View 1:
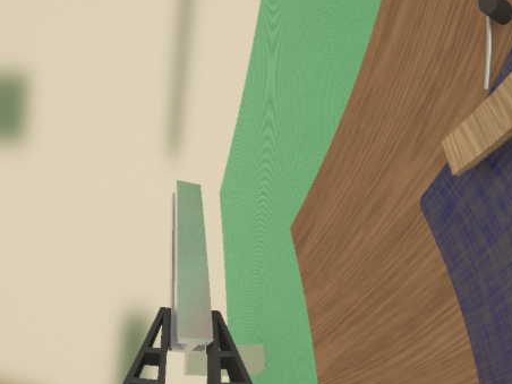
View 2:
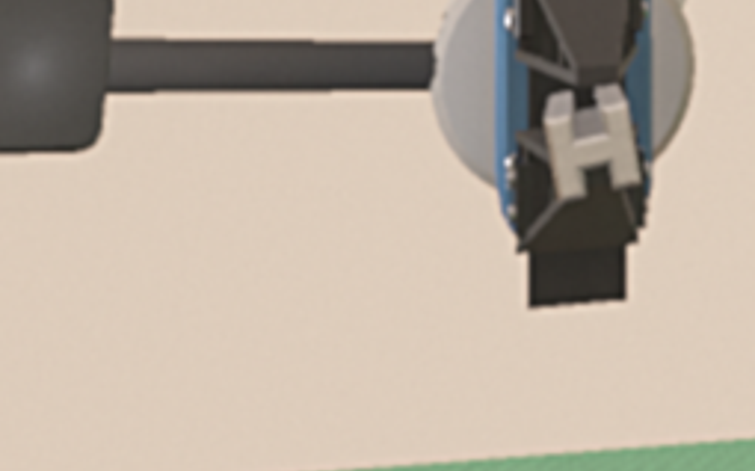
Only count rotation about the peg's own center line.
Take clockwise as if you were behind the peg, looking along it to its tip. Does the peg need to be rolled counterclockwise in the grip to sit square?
yes
